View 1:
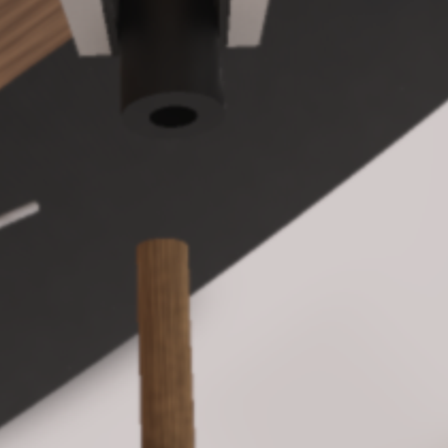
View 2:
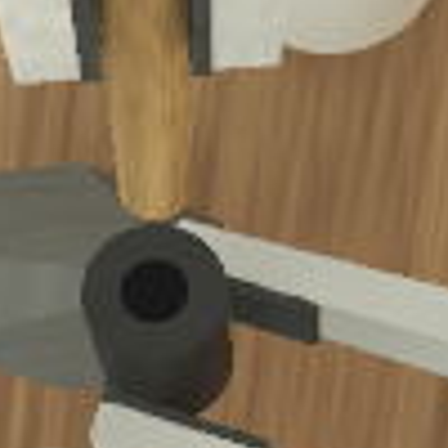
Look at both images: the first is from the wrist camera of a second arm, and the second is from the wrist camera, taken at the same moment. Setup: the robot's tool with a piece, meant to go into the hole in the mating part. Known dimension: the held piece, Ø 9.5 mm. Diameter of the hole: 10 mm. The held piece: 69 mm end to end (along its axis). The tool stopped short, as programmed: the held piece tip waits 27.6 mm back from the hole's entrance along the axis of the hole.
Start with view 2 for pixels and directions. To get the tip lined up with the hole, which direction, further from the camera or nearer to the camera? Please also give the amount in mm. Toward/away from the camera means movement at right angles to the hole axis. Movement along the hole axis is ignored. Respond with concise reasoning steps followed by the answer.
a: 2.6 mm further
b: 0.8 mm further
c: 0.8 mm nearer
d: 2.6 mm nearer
View 2: tip at (155,186), hole at (154,290)
View 1: tip at (162,247), hole at (173,117)
Let g be the gap along the axis, d the offset away from view 2's camera, and s the offset to the right in view 2
s ≈ 2.5 mm
In view 2 it looks 13.2 mm out along the axis: 0.39 g + 0.92 d - 0.01 s = 13.2
In view 1 it looks 24.3 mm out along the axis: 0.89 g + 0.22 d - 0.39 s = 24.3
Solving: g = 27.8 mm, d = 2.6 mm
Final answer: d
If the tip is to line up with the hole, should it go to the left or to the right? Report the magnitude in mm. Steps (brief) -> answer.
Tip at (155,186), hole at (154,290)
Gap along the axis ≈ 27.6 mm
Pushed straight in, it lands at (168,270)
Its miss has a component of 17.3 px to the right
Scale that way ≈ 6.91 px/mm
Offset = 17.3 / 6.91 = 2.5 mm
Final answer: Left, 2.5 mm
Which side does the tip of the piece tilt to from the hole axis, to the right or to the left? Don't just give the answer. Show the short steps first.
Tip at (155,186)
30 mm back along its center line: (146,68)
If it were straight, that would be at (136,70)
The difference has a component of 10.3 px to the right
At about 8.84 px/mm, that's 10.3 / 8.84 = 1.2 mm
Its tail end leans asin(1.2 / 30) = 2° that way, so its tip points to the left
Final answer: Left
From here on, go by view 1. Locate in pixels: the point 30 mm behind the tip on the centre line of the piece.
(166,405)
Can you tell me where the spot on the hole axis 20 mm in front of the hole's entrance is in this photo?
(178,209)
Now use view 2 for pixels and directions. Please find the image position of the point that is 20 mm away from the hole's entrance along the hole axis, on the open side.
(143,233)
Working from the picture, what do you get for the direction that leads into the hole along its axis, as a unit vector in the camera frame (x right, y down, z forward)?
[0.07, 0.40, 0.91]
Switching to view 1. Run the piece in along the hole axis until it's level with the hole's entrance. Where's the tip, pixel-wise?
(155,116)
